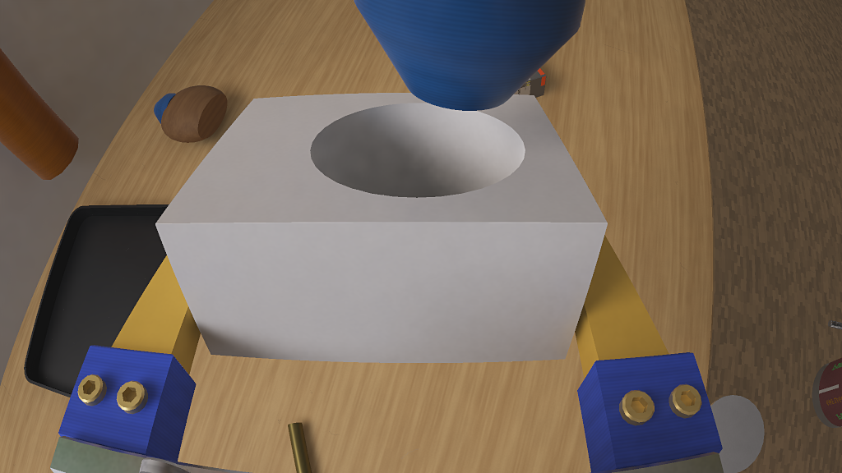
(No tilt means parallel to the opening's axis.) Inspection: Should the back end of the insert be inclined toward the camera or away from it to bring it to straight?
The back end should be inclined 9° away from the camera.

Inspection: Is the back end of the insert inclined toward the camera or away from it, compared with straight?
The back end is inclined 9° toward the camera.

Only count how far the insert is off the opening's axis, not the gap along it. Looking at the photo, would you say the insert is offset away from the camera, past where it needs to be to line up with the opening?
No

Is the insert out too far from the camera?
No

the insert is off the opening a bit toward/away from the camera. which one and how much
toward, 0.8 mm

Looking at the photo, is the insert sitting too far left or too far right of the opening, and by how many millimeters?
Too far right, 6.4 mm

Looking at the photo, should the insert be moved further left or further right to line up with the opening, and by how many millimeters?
Further left, 6.4 mm

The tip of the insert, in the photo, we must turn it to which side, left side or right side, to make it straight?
right
